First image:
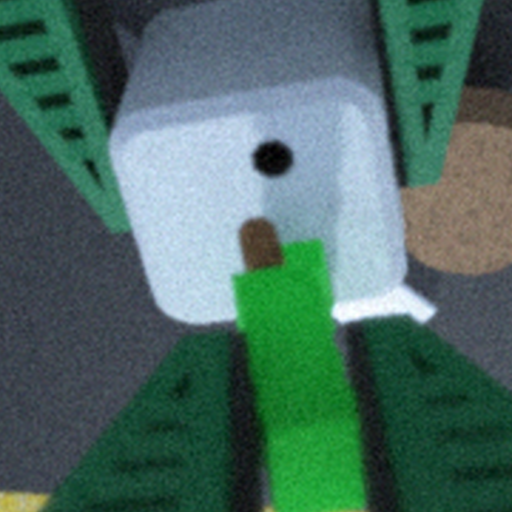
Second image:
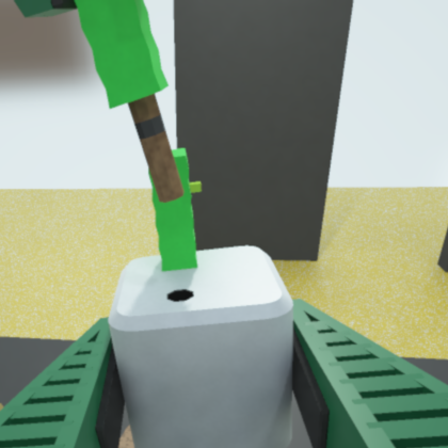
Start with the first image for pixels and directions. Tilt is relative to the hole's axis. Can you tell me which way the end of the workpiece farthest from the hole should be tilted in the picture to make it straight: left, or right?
Left

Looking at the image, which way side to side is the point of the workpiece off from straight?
Left

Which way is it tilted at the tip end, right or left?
left

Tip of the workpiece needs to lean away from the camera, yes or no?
No

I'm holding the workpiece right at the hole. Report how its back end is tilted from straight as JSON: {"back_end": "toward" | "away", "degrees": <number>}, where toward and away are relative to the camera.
{"back_end": "toward", "degrees": 4}

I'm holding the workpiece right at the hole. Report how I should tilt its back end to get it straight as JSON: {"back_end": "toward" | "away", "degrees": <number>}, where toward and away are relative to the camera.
{"back_end": "away", "degrees": 4}

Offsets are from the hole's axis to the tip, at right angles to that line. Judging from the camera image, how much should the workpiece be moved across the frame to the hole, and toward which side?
1 mm toward the right

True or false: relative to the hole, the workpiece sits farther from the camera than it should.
False

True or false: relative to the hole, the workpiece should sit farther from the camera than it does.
True
